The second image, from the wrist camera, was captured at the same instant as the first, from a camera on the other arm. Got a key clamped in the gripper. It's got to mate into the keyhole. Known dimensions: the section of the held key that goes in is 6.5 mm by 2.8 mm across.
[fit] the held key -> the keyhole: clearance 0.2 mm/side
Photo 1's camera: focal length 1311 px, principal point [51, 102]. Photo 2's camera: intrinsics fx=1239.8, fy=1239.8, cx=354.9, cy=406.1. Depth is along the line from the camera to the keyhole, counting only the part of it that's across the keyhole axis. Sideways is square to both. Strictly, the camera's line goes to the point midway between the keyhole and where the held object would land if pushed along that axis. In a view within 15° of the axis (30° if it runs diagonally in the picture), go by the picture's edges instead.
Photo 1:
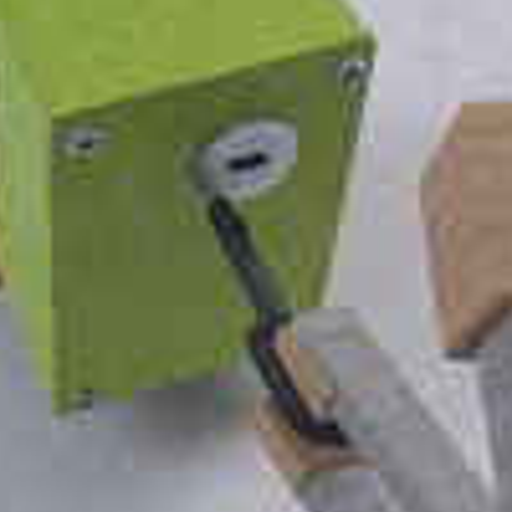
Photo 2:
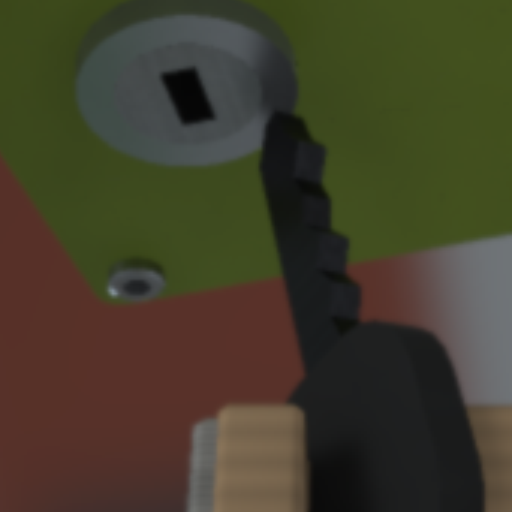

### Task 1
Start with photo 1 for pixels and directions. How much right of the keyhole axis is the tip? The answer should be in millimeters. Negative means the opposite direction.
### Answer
-7.5
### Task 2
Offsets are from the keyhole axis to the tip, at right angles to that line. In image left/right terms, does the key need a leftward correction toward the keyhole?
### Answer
No
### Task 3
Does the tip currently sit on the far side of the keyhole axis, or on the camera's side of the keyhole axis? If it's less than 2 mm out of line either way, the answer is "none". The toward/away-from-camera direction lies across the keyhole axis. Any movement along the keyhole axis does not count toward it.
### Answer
Far side
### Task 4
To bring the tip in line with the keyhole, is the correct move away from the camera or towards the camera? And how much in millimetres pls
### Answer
Towards, 4.5 mm
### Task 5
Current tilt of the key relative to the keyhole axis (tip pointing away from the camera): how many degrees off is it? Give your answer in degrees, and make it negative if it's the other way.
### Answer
-6
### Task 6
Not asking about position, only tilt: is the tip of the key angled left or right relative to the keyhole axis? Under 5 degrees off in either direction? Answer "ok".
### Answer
ok
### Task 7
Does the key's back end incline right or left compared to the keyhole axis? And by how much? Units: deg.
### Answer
Left, 3 degrees
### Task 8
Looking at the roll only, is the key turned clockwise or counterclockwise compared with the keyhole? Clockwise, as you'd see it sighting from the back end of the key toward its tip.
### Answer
Clockwise
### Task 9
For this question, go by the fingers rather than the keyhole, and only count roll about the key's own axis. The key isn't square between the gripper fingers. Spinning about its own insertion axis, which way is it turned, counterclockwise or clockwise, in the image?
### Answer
clockwise
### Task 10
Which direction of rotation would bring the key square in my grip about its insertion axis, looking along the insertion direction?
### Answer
Counterclockwise
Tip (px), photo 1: [217, 200]
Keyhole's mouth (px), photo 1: [246, 162]
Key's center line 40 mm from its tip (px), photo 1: [324, 407]
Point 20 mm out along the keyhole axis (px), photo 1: [302, 251]
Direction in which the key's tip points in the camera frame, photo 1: [-0.33, -0.73, 0.60]
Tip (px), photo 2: [283, 121]
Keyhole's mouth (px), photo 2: [188, 96]
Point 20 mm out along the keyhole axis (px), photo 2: [199, 295]
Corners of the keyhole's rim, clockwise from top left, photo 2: [158, 73], [195, 66], [217, 119], [182, 125]
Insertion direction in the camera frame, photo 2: [-0.10, -0.89, 0.45]
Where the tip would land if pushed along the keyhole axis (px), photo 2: [283, 118]
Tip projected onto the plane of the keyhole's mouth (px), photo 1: [216, 199]
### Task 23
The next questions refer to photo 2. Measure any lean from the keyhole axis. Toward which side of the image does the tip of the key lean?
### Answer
Left
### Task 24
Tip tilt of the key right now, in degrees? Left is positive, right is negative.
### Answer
+6°
